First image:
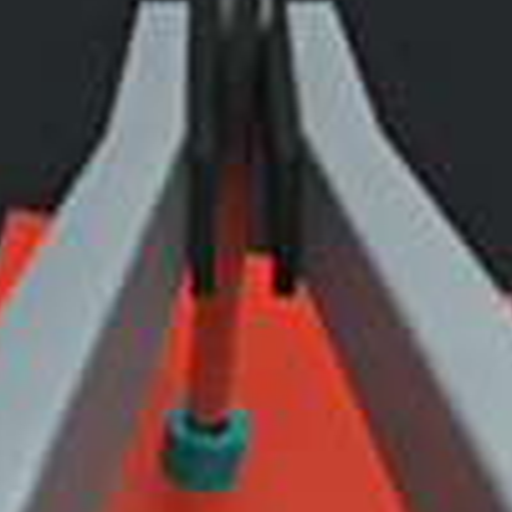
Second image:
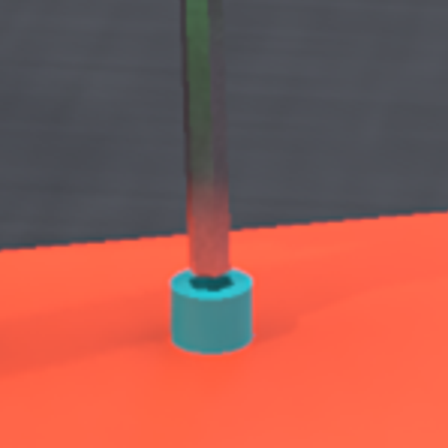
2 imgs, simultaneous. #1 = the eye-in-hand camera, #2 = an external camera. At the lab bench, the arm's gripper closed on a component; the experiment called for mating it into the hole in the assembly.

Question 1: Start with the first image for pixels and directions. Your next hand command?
Tilt the component's upper end 4.2 deg right, pivoting on its tip. Twist it 5.8 deg clockwise, as seen from its upper end. Then guide it straight in.
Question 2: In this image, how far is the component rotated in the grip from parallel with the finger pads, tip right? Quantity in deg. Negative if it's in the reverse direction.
-4.0
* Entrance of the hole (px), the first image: [207, 420]
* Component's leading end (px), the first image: [206, 413]
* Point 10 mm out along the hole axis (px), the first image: [221, 351]
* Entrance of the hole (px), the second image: [211, 282]
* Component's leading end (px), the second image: [209, 271]
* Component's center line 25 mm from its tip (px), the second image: [202, 49]
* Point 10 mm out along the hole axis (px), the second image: [210, 196]
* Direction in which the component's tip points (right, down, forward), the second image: [-0.02, 0.94, 0.35]
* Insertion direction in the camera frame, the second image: [-0.04, 0.91, 0.41]
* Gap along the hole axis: 1 mm
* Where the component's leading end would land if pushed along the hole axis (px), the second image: [210, 281]
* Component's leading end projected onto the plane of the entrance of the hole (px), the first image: [204, 420]
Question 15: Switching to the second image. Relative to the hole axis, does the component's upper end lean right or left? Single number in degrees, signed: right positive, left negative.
-1.0
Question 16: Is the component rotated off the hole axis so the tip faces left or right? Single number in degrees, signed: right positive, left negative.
1.0
